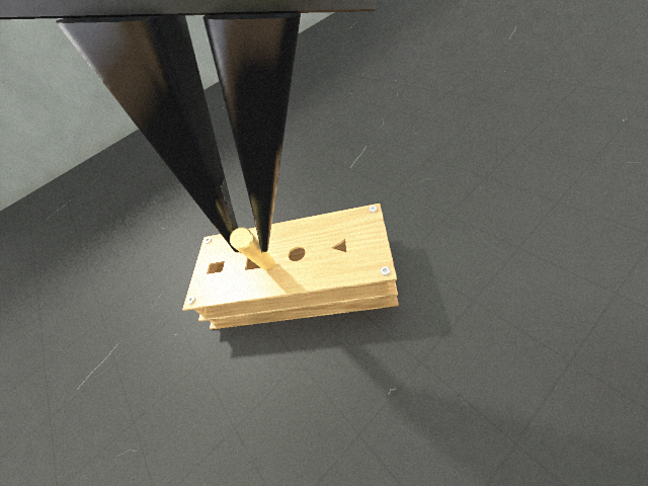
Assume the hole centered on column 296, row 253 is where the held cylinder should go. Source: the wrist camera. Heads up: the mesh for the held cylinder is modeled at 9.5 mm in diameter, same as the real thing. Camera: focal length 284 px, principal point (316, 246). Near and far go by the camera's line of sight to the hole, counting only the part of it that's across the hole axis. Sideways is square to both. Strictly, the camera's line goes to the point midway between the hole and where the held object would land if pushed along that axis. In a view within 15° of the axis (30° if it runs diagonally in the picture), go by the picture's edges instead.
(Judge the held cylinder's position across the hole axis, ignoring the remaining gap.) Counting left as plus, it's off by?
19.1 mm

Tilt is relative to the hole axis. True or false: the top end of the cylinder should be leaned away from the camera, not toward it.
True
